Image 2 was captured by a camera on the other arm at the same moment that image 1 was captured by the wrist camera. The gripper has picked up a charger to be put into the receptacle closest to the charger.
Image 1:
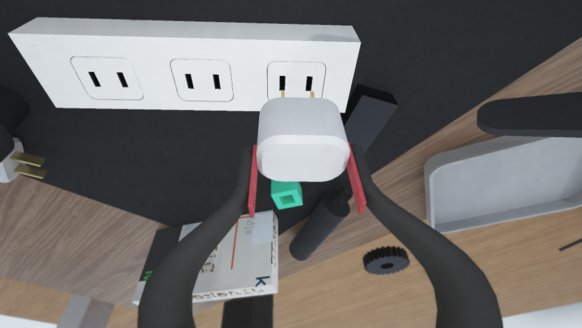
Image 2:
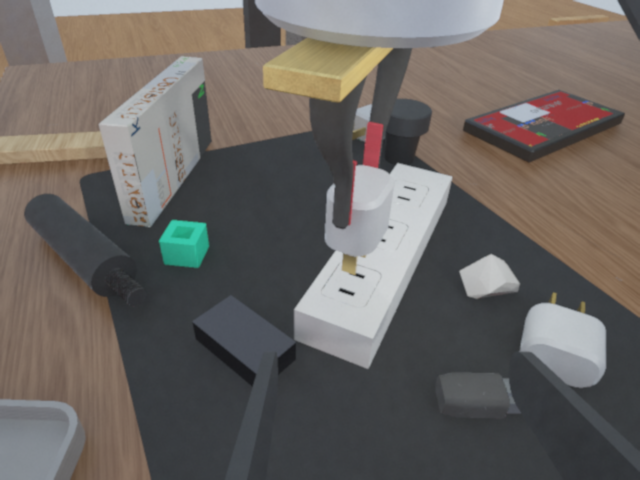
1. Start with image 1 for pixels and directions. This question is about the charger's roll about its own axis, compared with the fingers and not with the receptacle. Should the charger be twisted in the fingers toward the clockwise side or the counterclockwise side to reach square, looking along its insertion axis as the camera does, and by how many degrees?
the counterclockwise side, 3 degrees
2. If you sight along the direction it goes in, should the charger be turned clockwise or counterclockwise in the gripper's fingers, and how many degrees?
Counterclockwise, 3 degrees
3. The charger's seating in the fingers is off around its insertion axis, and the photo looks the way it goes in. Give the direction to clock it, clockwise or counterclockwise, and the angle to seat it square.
counterclockwise, 3°
